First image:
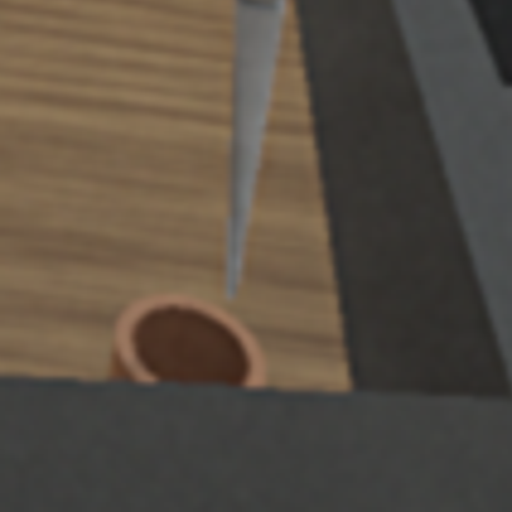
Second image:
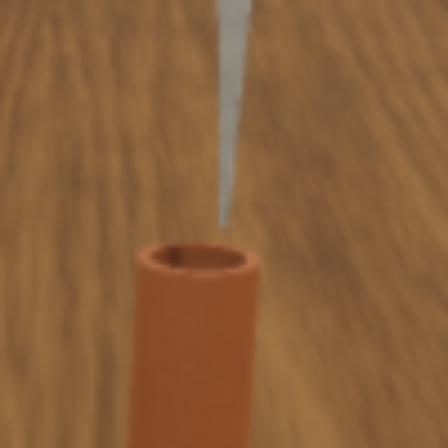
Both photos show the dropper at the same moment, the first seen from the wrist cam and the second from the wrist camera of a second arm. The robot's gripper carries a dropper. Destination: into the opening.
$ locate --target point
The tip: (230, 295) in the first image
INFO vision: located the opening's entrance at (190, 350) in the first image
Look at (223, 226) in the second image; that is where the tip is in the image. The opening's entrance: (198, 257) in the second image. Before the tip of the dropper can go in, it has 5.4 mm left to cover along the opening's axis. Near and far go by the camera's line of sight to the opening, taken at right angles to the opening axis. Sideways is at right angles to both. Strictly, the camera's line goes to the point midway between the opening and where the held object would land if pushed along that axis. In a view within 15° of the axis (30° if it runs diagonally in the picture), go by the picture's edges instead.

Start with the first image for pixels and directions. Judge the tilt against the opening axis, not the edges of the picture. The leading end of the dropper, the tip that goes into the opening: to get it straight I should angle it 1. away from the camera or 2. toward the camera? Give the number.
2

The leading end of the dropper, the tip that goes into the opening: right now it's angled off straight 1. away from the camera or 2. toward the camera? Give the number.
1

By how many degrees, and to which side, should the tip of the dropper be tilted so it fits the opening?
5° to the left

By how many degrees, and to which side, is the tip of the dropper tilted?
5° to the right

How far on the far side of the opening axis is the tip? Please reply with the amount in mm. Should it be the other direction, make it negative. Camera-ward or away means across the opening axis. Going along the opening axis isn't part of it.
4.0

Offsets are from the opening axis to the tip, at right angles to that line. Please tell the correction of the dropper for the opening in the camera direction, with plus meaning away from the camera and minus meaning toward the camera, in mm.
-4.0 mm

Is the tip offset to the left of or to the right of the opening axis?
right

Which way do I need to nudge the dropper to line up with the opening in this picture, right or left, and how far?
Left, 3.0 mm

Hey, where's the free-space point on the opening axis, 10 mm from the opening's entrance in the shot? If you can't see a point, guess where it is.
(205, 275)

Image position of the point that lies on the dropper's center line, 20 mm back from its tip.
(245, 142)

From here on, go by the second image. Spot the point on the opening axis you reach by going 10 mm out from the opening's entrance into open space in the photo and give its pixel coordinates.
(203, 183)

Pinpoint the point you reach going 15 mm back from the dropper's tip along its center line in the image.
(229, 112)

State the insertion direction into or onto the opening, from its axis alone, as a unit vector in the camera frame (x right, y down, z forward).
[-0.06, 1.00, 0.04]

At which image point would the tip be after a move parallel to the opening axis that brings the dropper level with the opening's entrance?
(221, 266)

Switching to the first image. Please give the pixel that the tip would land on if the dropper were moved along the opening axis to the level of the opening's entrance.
(222, 334)

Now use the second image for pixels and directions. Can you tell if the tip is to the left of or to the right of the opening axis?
right

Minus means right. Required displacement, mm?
3.1 mm
